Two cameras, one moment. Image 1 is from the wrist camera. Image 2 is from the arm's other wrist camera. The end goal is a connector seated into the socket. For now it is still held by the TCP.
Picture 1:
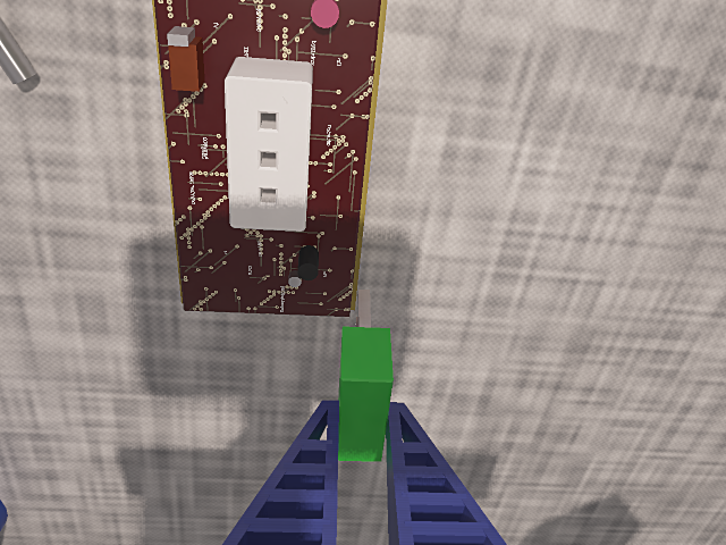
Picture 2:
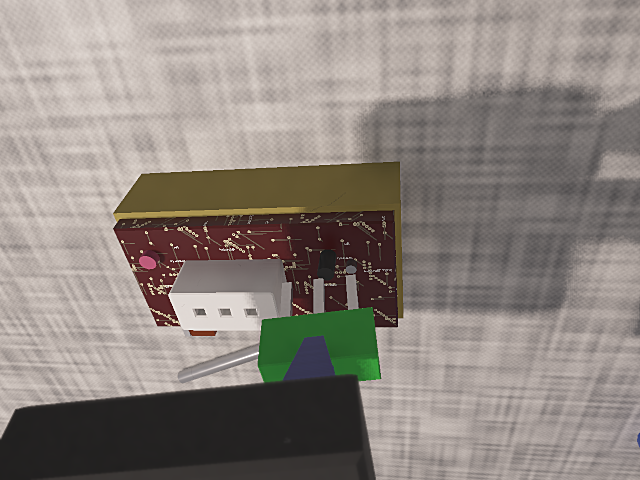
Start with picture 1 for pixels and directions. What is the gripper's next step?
Swing the connector's tail end 2° right and 7° towards the camera, pivoting on its leading end. Shift the connector 20.2 mm left and 32.8 mm towards the camera. Then slide it straight in.
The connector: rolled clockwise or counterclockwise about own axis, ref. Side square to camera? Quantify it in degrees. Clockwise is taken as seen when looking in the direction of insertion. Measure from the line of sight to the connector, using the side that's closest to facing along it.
clockwise, 4°
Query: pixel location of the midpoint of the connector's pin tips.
[361, 320]
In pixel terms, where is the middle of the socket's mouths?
[268, 160]
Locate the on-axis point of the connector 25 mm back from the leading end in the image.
[362, 414]
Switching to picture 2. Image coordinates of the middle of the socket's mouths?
[225, 313]
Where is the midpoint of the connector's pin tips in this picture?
[319, 282]
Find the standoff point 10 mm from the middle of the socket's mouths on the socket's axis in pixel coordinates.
[216, 338]
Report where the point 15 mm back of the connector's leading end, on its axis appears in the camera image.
[319, 328]
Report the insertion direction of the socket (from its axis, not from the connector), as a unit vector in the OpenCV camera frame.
[0.11, -0.62, 0.77]
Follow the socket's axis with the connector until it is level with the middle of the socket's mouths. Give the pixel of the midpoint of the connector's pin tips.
[323, 257]
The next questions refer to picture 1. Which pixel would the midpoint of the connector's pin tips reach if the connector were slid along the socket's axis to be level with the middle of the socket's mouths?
[359, 295]
